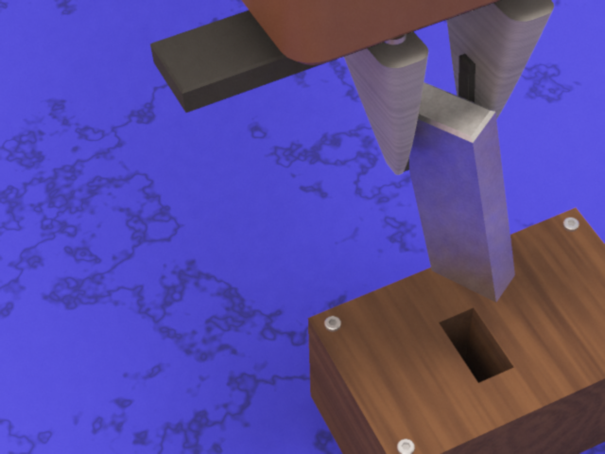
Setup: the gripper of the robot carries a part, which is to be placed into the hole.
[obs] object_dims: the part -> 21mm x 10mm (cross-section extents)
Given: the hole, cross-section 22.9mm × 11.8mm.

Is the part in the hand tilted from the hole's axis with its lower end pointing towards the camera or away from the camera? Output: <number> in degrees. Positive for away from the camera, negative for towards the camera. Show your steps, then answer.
Lower end at (473, 274)
50 mm back along its center line: (455, 171)
If it were straight, that would be at (490, 157)
The difference has a component of 16.6 px towards the camera
At about 3.07 px/mm, that's 16.6 / 3.07 = 5.4 mm
Its tail end leans asin(5.4 / 50) = 6° that way, so its lower end points away from the camera
Final answer: 6

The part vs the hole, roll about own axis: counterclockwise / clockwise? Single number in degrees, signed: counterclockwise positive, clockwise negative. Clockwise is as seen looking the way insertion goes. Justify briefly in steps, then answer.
Across its lower end, its midline runs from (443, 260) to (503, 288)
Matched to the hole, that would run from (455, 249) to (491, 299)
So it's rolled about 28° counterclockwise
Final answer: 28

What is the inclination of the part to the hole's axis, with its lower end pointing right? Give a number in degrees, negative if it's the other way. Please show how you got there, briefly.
Lower end at (473, 274)
50 mm back along its center line: (455, 171)
If it were straight, that would be at (490, 157)
The difference has a component of 32.4 px left
At about 4.08 px/mm, that's 32.4 / 4.08 = 7.9 mm
Its tail end leans asin(7.9 / 50) = 9° that way, so its lower end points right
Final answer: 9

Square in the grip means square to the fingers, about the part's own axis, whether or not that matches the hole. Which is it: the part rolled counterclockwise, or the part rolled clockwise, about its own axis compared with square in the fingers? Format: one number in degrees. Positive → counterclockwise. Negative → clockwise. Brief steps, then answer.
Across its lower end, its midline runs from (443, 260) to (503, 288)
Square in the fingers, that would run from (455, 249) to (491, 299)
So it's rolled about 28° counterclockwise
Final answer: 28

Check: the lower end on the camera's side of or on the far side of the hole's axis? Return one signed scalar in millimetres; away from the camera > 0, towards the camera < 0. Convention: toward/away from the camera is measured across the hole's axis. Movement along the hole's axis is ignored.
8.0

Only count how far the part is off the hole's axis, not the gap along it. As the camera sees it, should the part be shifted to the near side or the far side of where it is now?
the near side
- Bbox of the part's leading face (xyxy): [436, 249, 510, 300]
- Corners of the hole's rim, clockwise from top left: (438, 322), (473, 307), (514, 367), (478, 383)
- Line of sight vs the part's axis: 31°
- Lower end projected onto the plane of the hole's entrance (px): (466, 319)
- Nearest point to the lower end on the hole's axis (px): (483, 299)
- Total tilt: 11°
